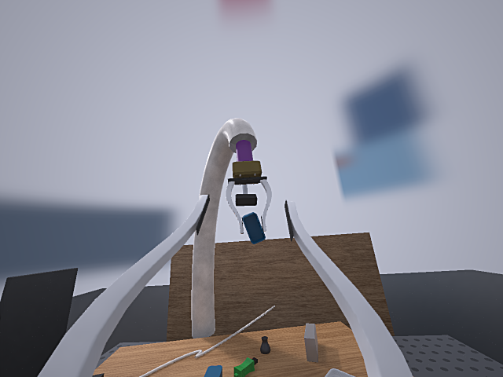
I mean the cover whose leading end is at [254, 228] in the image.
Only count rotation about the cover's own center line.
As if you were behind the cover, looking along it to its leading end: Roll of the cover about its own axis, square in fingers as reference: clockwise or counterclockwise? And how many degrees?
clockwise, 17 deg
